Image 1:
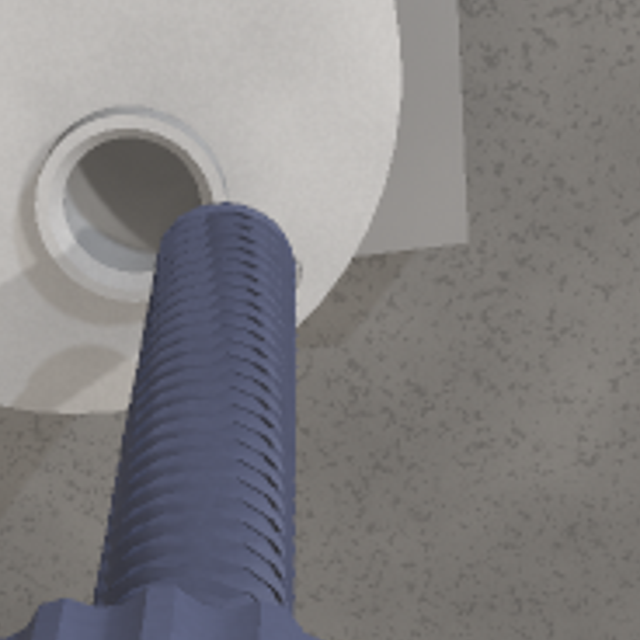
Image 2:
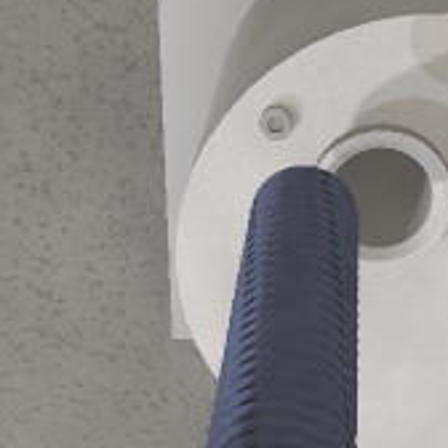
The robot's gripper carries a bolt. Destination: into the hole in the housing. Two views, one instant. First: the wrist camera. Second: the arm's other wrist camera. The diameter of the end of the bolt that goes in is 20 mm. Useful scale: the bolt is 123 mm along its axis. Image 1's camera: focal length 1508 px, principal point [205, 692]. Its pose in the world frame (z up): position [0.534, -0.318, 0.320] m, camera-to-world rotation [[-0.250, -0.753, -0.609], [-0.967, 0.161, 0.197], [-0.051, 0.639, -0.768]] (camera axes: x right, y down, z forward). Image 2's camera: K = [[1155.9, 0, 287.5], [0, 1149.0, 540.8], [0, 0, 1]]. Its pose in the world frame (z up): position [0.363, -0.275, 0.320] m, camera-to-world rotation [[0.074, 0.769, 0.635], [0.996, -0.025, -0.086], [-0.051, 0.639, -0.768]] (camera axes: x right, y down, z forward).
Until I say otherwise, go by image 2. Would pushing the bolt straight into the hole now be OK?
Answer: No. Move the bolt 14 mm to the right and 4 mm further from the camera. Then push it straight in.
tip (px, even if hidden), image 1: [225, 268]
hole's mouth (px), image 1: [131, 212]
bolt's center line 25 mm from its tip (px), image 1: [218, 351]
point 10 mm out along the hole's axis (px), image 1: [124, 240]
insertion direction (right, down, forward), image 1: [0.05, -0.64, 0.77]
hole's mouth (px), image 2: [379, 203]
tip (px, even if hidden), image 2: [304, 215]
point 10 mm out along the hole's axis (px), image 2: [380, 225]
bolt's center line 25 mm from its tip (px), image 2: [298, 279]
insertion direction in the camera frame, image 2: [0.05, -0.64, 0.77]
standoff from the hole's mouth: 15 mm
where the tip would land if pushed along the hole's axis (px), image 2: [307, 181]
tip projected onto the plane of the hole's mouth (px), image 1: [230, 223]
